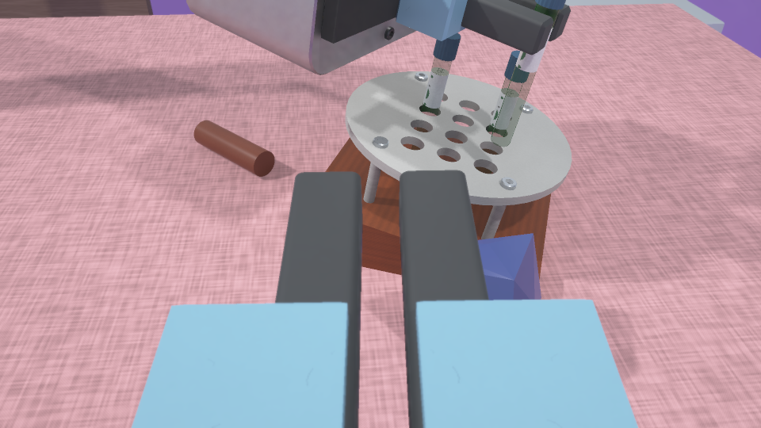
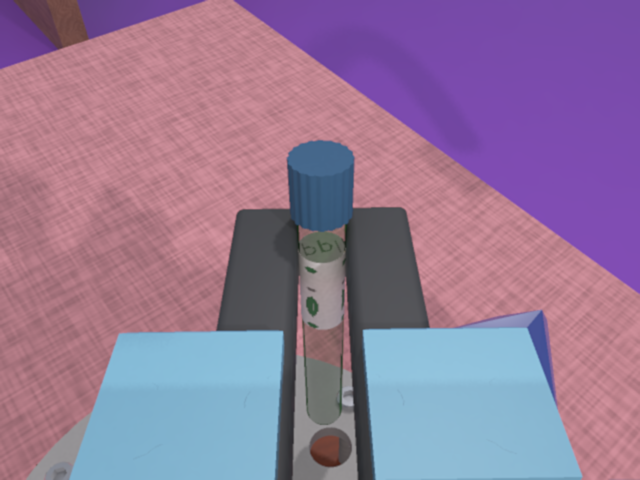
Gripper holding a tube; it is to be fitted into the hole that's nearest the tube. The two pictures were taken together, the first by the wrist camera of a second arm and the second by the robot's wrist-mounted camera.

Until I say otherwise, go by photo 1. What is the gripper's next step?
Shift the tube 2.1 mm to the left and 0.9 mm nearer to the camera. Then slide it straight in.
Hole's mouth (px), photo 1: [485, 166]
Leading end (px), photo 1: [499, 141]
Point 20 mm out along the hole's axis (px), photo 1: [499, 125]
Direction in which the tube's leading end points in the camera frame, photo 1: [-0.17, 0.77, 0.62]
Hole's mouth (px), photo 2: [330, 446]
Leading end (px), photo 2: [324, 410]
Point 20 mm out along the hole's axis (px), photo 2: [330, 399]
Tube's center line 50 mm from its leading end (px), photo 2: [321, 245]
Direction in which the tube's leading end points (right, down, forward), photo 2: [0.01, 0.75, 0.66]
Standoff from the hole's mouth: 12.7 mm
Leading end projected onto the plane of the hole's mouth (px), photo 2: [324, 439]
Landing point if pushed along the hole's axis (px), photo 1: [490, 167]
